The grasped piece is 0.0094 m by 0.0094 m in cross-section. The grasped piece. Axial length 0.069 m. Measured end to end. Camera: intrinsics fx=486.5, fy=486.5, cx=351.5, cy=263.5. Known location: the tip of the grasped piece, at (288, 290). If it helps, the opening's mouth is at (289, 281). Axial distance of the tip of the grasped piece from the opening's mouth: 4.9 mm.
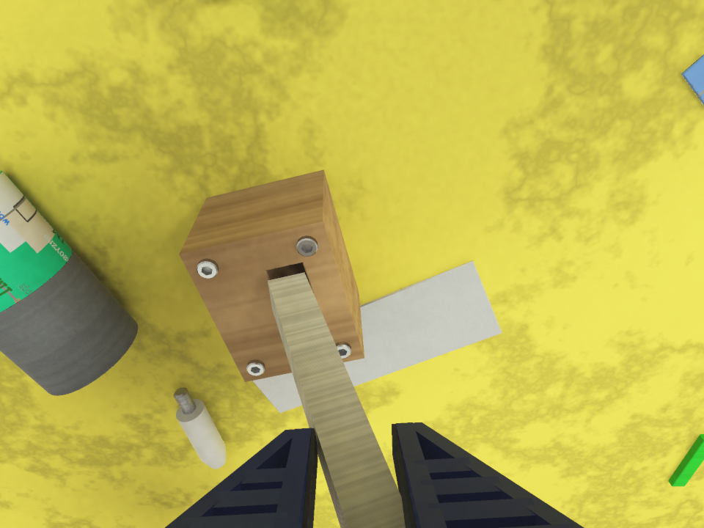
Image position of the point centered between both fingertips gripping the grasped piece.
(354, 441)
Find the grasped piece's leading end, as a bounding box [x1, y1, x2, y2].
[267, 272, 307, 309]
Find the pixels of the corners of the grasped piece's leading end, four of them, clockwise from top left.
(267, 280), (304, 272), (307, 300), (272, 309)
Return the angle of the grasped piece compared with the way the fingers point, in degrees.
29
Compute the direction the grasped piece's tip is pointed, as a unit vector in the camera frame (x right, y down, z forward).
[-0.32, -0.56, 0.76]
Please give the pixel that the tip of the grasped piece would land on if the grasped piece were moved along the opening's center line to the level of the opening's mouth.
(289, 279)
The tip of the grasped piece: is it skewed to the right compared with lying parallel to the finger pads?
no
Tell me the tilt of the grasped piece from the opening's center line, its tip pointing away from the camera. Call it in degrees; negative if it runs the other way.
0
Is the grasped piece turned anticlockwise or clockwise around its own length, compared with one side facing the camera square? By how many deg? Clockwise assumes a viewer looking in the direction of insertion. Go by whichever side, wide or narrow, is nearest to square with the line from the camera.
10° clockwise
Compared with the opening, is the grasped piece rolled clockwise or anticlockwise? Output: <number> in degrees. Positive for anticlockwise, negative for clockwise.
-11
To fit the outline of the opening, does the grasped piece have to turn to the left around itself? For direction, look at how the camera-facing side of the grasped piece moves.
yes
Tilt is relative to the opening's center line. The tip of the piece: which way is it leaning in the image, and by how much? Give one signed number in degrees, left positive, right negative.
17°
